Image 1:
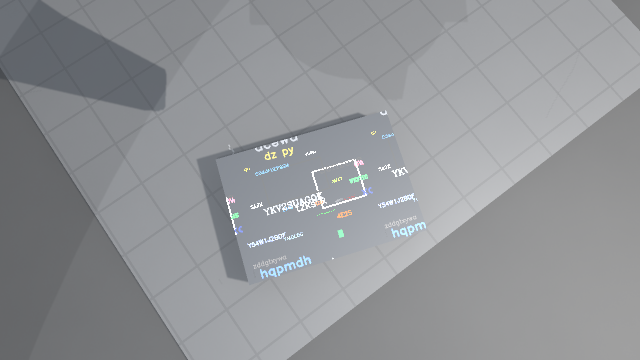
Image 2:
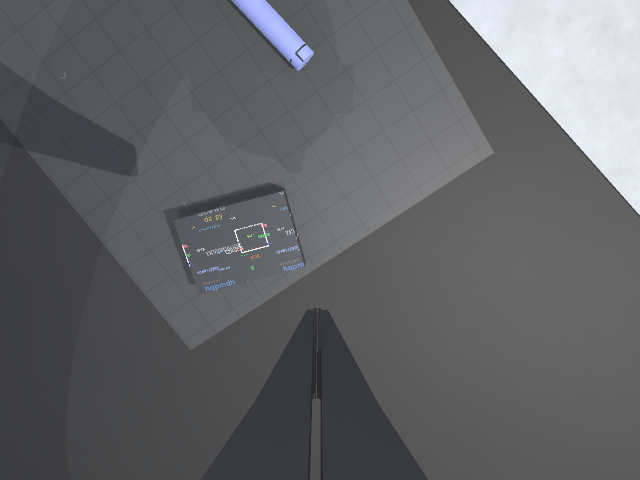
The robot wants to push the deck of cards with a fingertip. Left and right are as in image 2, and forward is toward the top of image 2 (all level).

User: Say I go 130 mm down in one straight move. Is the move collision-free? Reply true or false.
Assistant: true
